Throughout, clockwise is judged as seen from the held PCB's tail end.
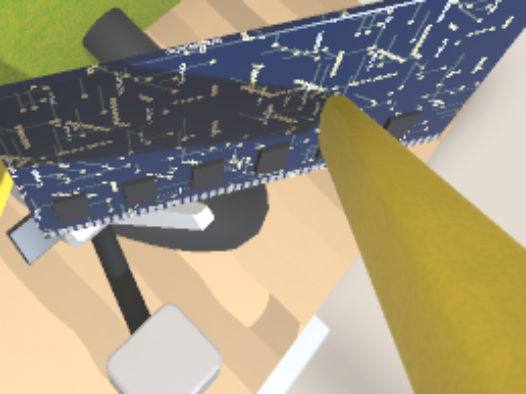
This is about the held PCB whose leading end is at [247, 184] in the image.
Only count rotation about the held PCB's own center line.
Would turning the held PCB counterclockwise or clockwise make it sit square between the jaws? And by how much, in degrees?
14.5° clockwise

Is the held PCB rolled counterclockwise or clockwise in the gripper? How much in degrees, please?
14.5° counterclockwise
